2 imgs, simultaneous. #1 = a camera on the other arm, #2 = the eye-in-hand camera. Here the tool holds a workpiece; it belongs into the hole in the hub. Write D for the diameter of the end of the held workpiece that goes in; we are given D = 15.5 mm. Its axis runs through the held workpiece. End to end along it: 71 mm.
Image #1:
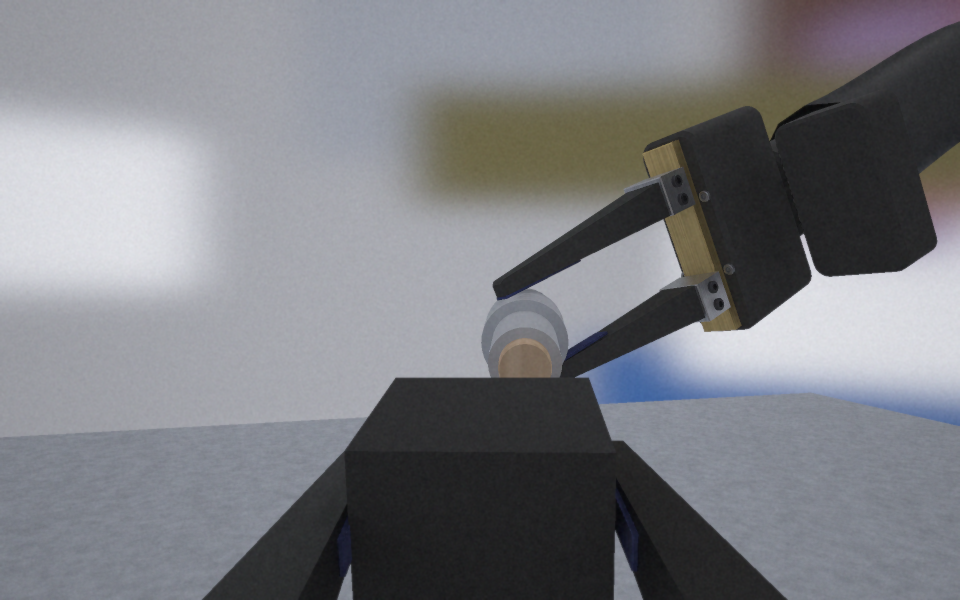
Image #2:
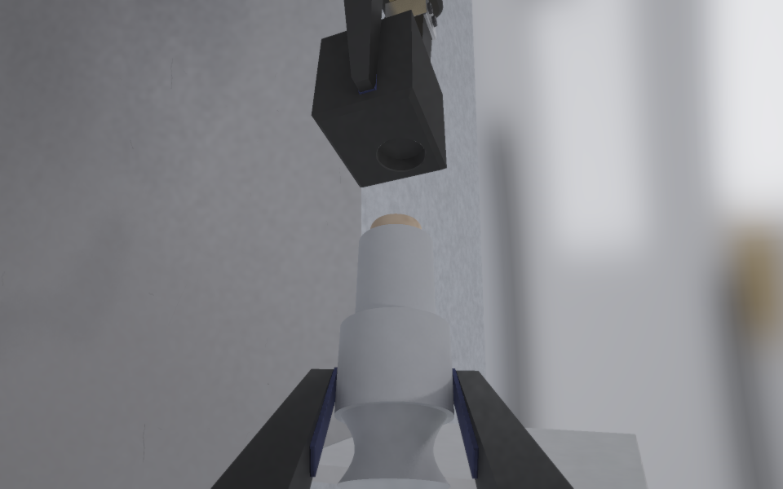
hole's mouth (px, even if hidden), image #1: (464, 433)
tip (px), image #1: (525, 369)
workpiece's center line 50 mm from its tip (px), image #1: (524, 332)
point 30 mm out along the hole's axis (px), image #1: (474, 392)
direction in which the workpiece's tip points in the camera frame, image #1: [-0.06, 0.16, -0.98]
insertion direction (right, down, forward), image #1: [-0.06, 0.16, -0.98]
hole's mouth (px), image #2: (401, 155)
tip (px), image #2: (396, 227)
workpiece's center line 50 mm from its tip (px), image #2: (394, 393)
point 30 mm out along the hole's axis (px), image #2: (400, 223)
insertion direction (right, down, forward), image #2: [0.01, -0.85, 0.53]
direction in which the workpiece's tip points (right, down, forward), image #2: [0.01, -0.85, 0.53]
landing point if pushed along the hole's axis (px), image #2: (396, 128)
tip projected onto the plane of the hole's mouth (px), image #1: (525, 419)
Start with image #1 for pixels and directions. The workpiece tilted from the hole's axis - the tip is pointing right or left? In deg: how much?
0 degrees
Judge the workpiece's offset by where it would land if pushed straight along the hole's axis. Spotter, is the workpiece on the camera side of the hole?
Yes
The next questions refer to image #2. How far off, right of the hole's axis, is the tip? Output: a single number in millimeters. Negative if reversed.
-2
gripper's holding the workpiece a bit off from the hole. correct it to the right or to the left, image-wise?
to the right
